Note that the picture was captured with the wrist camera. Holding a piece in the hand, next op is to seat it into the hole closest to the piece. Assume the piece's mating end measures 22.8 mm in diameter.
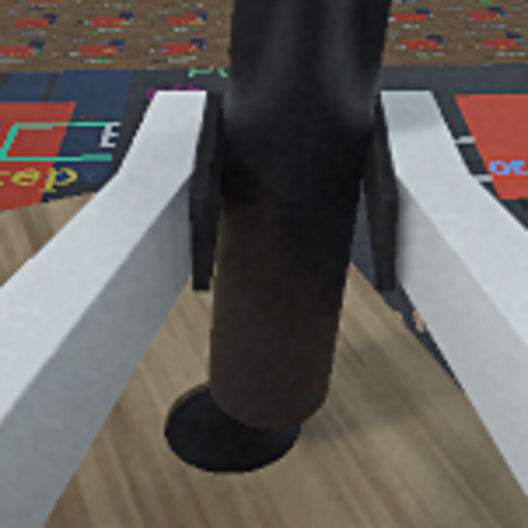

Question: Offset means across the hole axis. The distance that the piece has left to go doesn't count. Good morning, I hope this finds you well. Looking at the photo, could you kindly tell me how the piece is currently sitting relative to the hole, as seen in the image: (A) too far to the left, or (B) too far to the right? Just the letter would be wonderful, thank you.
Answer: B

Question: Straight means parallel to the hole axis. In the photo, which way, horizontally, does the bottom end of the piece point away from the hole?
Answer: Left

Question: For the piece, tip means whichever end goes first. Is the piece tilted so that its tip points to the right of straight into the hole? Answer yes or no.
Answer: no

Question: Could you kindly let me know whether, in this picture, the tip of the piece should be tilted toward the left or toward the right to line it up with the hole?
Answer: The tip should be tilted toward the right.

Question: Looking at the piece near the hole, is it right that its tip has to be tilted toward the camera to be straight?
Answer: Yes

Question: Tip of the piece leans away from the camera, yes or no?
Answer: Yes

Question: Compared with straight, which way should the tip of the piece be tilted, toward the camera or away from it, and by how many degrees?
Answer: Toward the camera, 9°
